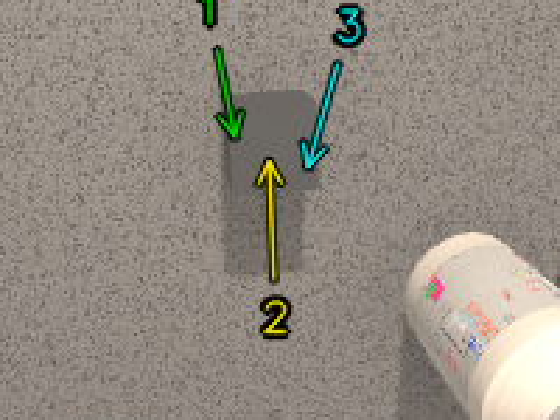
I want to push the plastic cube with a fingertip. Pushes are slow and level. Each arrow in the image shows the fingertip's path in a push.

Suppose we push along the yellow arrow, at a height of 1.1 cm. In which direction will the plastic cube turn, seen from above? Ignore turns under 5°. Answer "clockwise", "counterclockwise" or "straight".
straight
